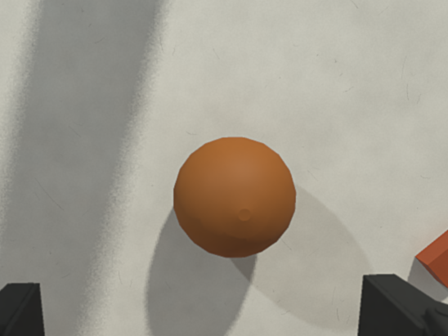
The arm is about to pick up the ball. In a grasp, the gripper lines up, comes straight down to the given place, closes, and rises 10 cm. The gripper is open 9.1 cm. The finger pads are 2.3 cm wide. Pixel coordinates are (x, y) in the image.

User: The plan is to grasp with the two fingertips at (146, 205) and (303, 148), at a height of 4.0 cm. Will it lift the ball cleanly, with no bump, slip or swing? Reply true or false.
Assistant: true
